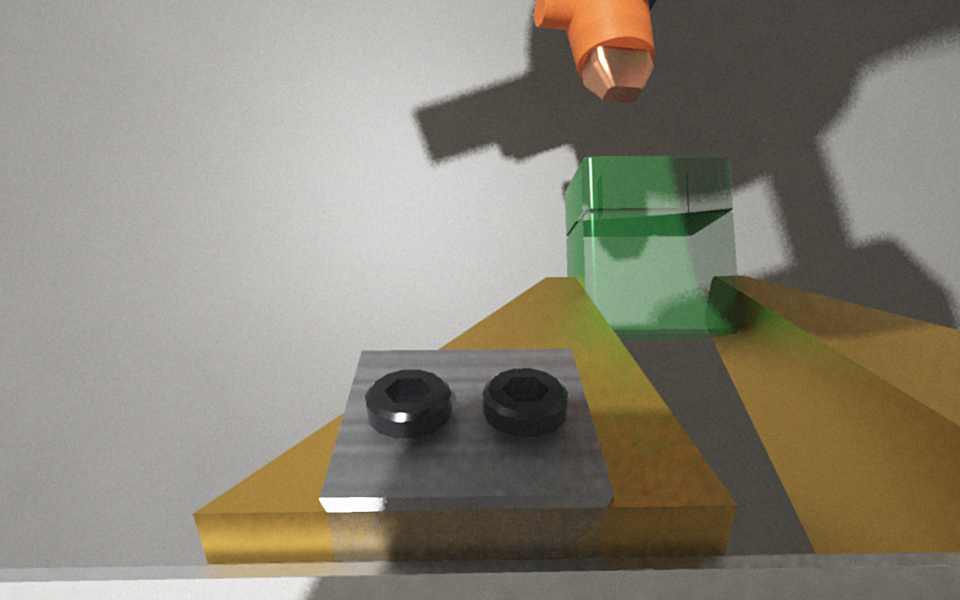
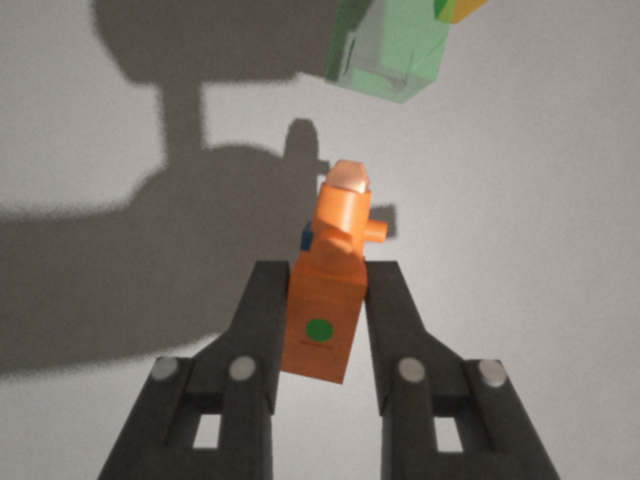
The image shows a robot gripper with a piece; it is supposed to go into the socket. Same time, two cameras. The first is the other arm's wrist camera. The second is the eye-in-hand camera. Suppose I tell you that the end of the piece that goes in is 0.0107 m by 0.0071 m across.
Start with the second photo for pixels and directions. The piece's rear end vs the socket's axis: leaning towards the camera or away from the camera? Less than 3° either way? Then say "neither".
Away
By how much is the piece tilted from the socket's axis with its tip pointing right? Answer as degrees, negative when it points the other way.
-2
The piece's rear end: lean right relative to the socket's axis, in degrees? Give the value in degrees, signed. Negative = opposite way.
2
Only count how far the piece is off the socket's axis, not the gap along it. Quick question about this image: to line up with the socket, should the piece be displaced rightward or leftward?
It should be displaced rightward.
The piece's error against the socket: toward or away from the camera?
Away
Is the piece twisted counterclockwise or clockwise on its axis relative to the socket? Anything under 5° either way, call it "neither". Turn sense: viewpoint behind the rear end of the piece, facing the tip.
Counterclockwise
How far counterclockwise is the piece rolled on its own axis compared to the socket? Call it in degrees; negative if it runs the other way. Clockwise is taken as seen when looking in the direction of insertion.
12
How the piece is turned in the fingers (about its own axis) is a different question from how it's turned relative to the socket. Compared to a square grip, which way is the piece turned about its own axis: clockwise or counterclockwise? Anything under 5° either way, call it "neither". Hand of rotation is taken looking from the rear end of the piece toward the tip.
Counterclockwise
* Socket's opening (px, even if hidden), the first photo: (640, 175)
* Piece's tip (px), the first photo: (622, 94)
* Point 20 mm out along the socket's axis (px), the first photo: (634, 47)
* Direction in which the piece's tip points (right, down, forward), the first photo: [0.09, 0.94, -0.32]
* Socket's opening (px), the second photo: (373, 82)
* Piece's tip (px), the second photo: (351, 161)
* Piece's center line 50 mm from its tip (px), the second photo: (319, 327)
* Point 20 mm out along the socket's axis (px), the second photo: (351, 177)
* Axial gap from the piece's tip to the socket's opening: 15.8 mm
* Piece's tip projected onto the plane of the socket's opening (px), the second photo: (366, 92)
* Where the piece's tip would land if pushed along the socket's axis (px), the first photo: (626, 189)
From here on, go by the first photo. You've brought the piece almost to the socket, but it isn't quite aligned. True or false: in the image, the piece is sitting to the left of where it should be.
True
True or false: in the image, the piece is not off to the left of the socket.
False
